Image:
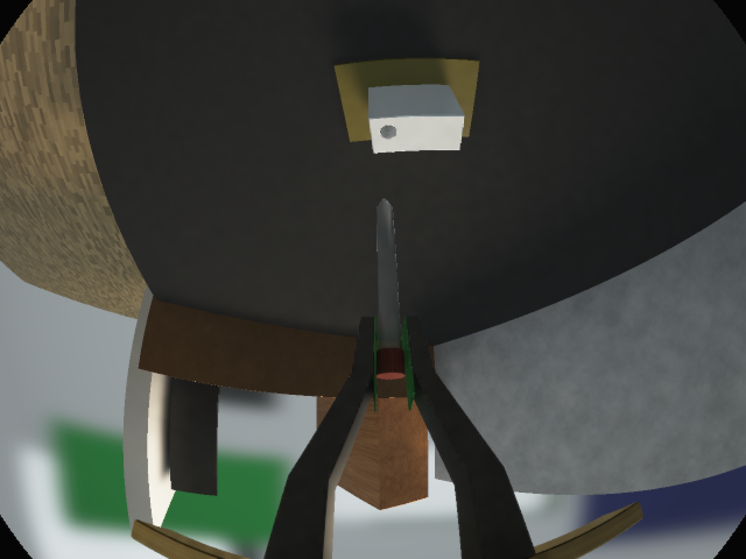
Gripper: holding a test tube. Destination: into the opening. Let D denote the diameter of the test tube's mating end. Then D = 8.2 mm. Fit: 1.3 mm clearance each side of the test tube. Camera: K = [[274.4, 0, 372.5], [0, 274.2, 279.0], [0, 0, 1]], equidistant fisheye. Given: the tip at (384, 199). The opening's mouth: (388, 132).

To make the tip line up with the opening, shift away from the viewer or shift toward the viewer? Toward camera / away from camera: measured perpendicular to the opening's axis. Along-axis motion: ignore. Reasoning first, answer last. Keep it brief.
Tip at (384, 199), opening at (388, 132)
Gap along the axis ≈ 56.9 mm
Pushed straight in, it lands at (381, 138)
Its miss has a component of 5.9 px away from the viewer
Scale that way ≈ 1.2 px/mm
Offset = 5.9 / 1.2 = 4.9 mm
Answer: Toward
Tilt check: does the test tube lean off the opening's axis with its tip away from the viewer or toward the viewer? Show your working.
If it were straight, the test tube would be seen about 48° from end-on
It's seen about 40° from end-on
Its back end leans 48 - 40 = 8° toward the viewer, so its tip points away from the viewer
Answer: Away
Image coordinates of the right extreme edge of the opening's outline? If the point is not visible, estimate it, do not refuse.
(396, 131)
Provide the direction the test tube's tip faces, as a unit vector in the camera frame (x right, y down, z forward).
[0.00, -0.83, 0.55]
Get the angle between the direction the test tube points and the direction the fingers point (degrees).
21°
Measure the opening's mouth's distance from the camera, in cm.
18.7 cm
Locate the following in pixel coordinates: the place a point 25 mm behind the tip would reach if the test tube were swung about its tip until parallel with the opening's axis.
(386, 238)
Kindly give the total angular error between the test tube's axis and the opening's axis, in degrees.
8°
